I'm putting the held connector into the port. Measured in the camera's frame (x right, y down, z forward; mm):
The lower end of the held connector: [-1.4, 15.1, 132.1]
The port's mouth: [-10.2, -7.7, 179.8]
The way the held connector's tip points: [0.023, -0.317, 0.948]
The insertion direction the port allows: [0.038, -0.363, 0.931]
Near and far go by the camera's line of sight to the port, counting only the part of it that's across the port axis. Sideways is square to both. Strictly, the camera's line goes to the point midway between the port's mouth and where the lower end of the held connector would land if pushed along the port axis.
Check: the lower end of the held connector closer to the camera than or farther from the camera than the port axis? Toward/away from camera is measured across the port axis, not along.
farther
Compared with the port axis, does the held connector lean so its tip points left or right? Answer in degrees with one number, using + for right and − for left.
0
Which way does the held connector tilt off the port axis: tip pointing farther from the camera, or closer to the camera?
farther
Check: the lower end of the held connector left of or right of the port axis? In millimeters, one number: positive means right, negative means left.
11.4
